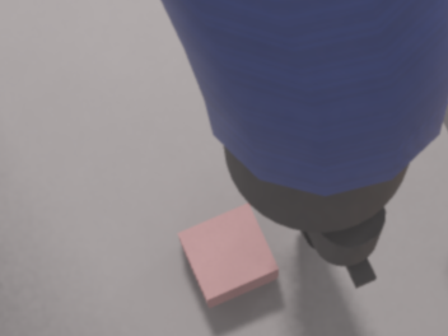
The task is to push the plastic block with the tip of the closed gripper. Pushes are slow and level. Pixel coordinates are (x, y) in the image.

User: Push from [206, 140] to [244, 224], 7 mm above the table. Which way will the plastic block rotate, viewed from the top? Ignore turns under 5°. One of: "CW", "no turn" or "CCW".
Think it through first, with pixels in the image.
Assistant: In the image, it goes mostly down.
The center of mass is at [228, 256].
The push's line passes right of the center of mass.
Pushing down, right of the center of mass, turns it clockwise.
Answer: CW
